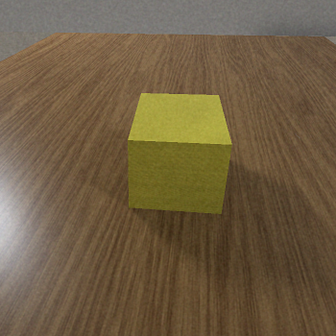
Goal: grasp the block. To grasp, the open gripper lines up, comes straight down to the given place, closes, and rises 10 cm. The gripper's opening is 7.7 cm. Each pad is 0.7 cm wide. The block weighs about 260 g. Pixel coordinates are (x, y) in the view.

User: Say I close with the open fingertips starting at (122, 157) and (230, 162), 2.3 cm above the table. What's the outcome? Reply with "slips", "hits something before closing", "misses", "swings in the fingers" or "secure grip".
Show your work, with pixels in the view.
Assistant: Way in: clear.
The fingers overlap it by 2.9 cm from their tips.
Width at the pads: 6.1 cm
Once gripped, the pads press on it head-on.
Weight: about 260 g
Center of mass: (177, 147), 1.4 cm horizontally from the middle of where it's gripped
The pads can hold that.
Answer: secure grip
